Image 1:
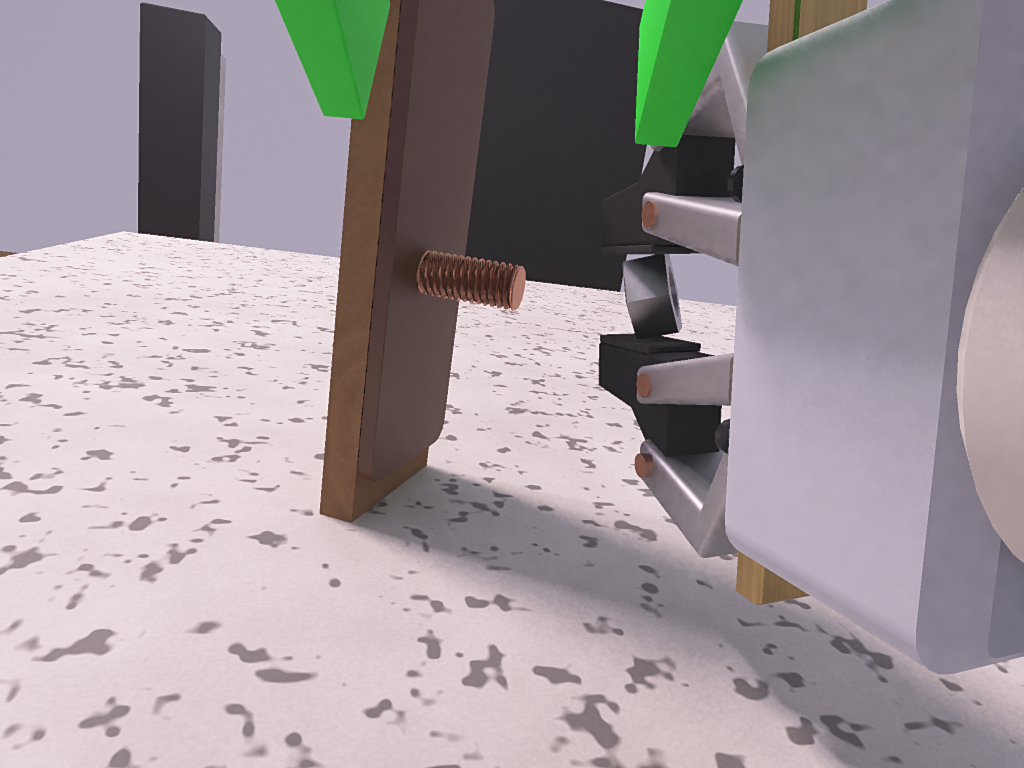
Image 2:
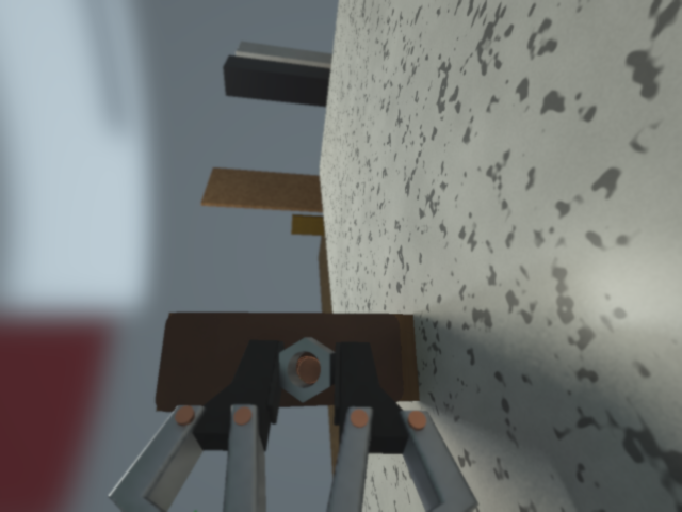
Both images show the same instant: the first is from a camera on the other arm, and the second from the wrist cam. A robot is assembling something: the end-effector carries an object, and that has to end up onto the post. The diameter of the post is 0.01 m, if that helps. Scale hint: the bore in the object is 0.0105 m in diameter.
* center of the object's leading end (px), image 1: (632, 299)
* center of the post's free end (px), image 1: (519, 288)
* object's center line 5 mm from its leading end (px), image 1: (656, 295)
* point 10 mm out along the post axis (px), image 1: (564, 296)
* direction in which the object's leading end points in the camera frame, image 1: [-0.93, 0.15, 0.34]
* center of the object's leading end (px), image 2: (311, 367)
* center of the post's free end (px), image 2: (310, 370)
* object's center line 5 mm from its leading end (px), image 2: (307, 368)
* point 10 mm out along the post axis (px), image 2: (312, 372)
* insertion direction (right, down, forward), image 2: [-0.17, 0.28, 0.95]
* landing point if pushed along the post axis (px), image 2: (306, 364)
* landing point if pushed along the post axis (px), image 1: (523, 280)
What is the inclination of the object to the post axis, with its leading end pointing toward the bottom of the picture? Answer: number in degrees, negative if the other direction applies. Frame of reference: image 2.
-1.2
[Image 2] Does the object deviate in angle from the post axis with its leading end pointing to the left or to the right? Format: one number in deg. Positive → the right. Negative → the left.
21.2
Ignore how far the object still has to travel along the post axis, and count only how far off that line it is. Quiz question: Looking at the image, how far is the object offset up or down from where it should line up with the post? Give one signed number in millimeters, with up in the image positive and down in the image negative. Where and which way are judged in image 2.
+2.4 mm
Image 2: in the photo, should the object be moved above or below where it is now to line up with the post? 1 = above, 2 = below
2
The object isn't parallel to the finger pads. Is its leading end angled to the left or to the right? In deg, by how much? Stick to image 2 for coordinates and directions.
12.0° right
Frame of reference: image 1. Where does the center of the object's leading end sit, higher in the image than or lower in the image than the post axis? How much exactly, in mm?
1.8 mm higher
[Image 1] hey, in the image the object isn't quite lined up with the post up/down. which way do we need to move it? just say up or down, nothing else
down
